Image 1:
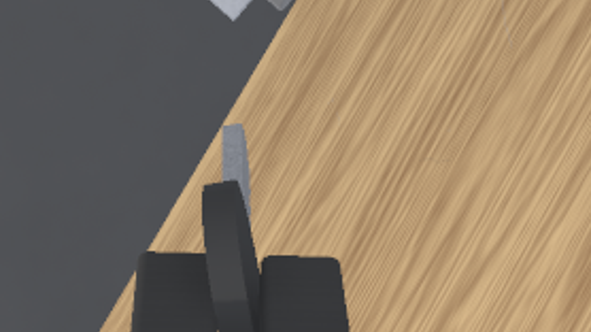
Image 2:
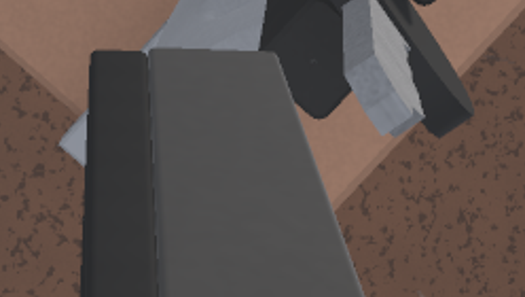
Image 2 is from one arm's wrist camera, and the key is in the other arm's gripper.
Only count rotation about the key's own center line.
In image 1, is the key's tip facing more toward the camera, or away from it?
away
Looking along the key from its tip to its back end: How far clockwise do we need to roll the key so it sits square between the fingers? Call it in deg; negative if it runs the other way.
-13
